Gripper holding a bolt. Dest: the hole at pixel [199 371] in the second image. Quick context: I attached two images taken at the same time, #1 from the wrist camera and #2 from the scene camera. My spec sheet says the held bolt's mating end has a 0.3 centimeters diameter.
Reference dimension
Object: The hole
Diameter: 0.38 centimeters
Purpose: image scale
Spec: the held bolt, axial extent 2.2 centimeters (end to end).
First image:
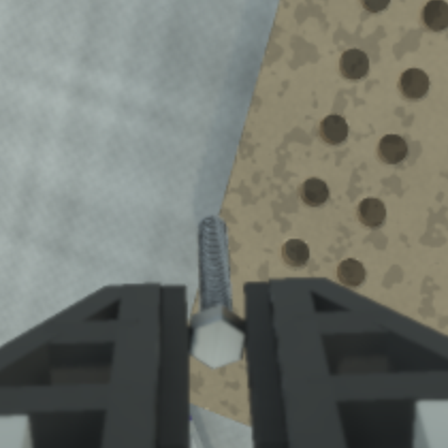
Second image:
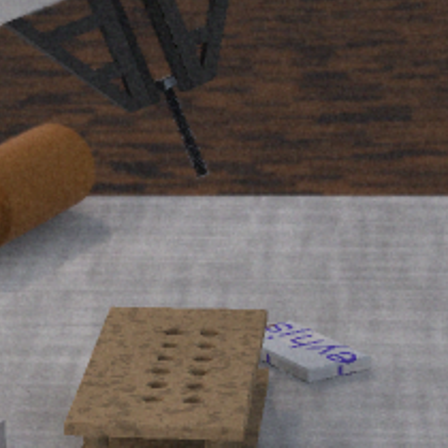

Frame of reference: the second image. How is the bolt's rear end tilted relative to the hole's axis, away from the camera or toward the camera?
away
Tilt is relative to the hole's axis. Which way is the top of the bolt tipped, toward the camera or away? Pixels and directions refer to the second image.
away
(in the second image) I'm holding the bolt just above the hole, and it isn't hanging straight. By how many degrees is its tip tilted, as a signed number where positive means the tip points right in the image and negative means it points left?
20.5°
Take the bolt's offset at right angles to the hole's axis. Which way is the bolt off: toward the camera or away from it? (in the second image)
Away from the camera, 4.1 mm.
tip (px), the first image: [211, 227]
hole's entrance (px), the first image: [332, 130]
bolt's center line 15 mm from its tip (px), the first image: [215, 304]
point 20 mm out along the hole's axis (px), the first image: [293, 156]
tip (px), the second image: [203, 175]
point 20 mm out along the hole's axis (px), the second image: [196, 278]
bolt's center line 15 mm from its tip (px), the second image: [175, 107]
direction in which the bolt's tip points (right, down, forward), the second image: [0.37, 0.92, -0.07]
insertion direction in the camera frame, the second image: [0.06, 0.99, 0.16]
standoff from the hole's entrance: 40.5 mm
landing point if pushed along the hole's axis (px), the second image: [209, 365]
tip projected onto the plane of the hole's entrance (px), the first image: [309, 157]
